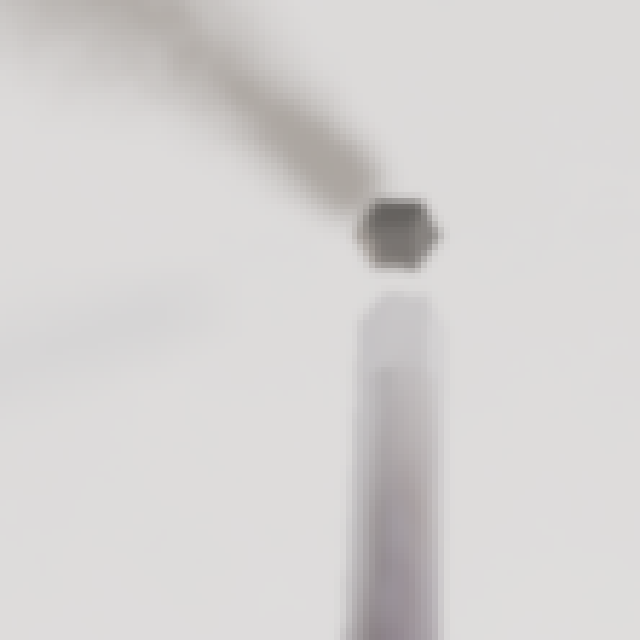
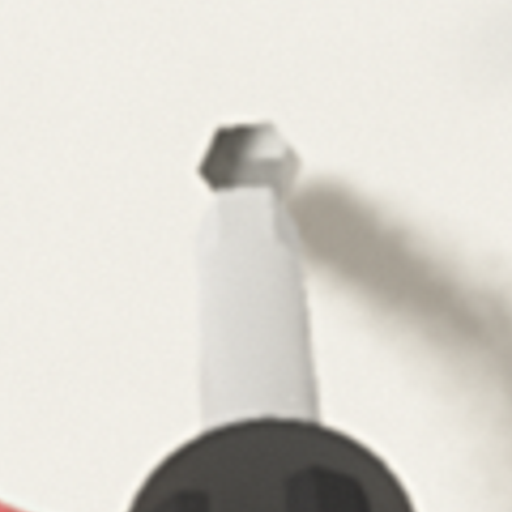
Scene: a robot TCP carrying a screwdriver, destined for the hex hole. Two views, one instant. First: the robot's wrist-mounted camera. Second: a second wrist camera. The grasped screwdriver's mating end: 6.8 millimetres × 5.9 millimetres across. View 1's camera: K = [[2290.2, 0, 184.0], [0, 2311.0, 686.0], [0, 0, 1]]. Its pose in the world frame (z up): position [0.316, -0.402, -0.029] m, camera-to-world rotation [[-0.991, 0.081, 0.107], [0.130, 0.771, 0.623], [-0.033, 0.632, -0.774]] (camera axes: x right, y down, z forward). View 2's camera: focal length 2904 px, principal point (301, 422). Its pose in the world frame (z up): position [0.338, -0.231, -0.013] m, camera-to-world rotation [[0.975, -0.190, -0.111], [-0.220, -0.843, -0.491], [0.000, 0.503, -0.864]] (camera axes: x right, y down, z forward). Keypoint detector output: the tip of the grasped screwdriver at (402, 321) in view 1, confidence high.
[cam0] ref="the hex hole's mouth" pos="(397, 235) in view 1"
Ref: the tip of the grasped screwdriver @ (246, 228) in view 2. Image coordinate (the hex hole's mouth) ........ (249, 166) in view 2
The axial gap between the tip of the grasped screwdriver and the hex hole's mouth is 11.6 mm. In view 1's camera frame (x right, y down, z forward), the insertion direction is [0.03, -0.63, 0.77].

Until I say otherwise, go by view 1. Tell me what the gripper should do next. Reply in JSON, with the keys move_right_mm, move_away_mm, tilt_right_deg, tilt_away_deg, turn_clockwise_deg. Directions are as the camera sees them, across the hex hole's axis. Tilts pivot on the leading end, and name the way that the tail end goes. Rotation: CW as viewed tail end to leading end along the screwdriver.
{"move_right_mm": 0.2, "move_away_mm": -1.0, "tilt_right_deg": 4, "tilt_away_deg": -5, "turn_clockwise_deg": -3}
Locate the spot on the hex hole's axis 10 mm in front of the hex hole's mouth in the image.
(402, 298)
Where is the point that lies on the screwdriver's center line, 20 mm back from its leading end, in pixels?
(397, 490)
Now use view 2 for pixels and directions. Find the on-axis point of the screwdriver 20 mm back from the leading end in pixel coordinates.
(255, 349)
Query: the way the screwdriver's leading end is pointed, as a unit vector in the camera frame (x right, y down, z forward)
[-0.04, -0.42, 0.91]
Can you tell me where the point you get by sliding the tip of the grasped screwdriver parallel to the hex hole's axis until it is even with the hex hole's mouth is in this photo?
(248, 153)
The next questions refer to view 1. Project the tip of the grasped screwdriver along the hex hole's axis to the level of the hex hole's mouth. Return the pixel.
(396, 247)
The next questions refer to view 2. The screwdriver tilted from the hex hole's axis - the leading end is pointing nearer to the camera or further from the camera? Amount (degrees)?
6 degrees further
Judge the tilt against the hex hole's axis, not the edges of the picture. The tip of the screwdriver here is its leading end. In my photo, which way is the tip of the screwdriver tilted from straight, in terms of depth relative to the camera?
Away from the camera
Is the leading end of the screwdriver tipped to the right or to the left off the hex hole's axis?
left
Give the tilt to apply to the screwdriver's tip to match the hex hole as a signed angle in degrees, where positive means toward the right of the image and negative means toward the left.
+2°
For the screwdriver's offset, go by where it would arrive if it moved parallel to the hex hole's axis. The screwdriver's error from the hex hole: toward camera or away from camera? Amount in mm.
Toward camera, 1.0 mm.
